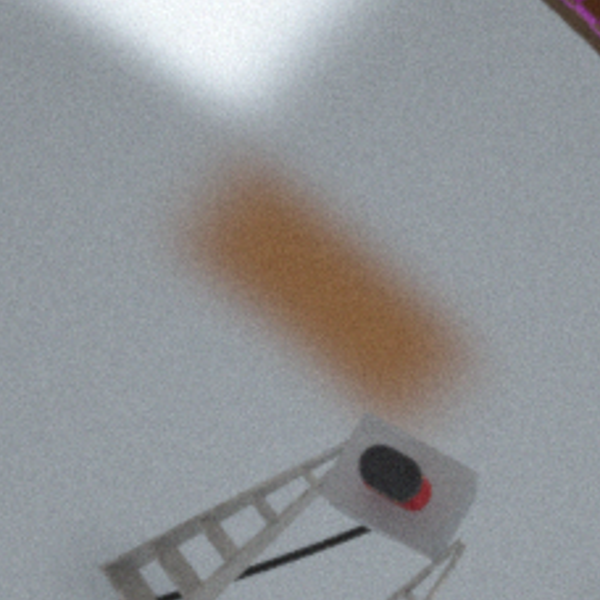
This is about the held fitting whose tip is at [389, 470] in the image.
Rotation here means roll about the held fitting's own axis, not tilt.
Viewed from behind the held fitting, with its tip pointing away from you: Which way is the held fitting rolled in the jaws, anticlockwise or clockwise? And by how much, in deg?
clockwise, 19.9°
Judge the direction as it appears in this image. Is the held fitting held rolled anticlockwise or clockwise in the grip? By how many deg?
anticlockwise, 19.9°
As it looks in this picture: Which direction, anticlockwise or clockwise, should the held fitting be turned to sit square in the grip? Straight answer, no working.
clockwise
